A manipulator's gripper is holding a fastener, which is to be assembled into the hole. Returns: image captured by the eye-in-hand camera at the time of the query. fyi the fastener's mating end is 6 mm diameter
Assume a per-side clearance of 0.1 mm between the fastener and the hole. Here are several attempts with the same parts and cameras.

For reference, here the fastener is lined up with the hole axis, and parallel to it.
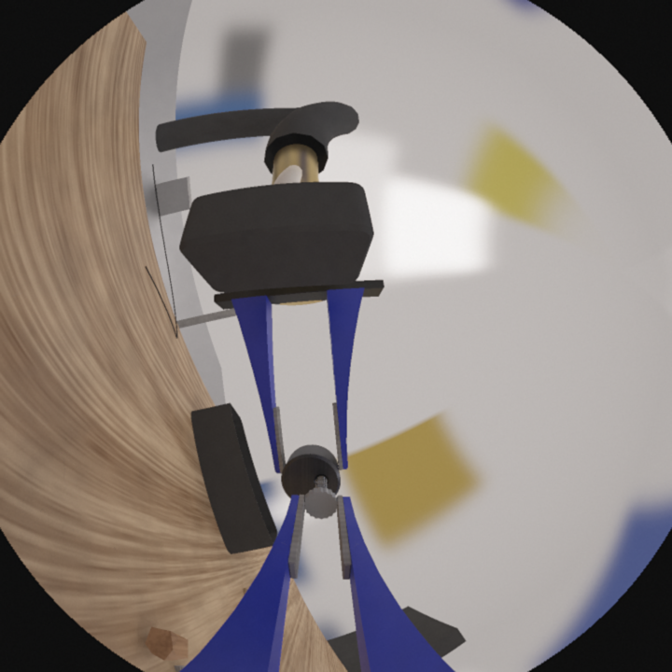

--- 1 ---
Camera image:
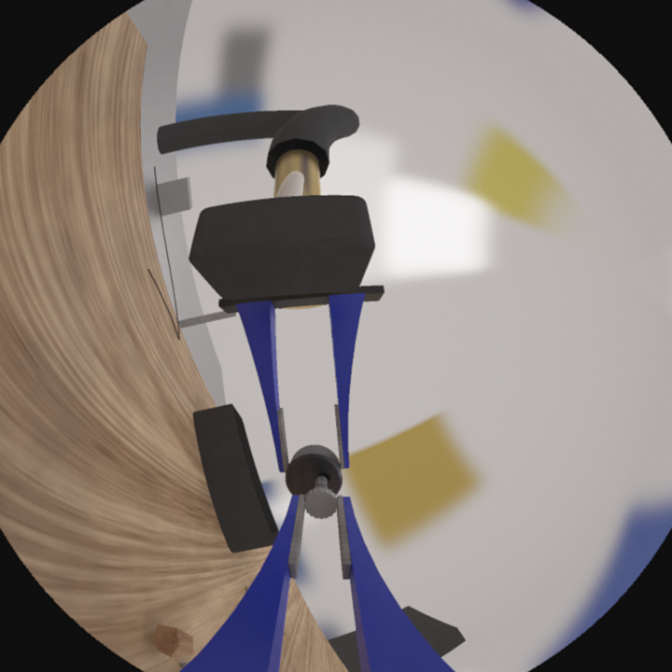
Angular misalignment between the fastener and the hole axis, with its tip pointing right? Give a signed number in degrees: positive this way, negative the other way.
0.0
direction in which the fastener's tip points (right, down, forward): [-0.05, 0.22, 0.97]
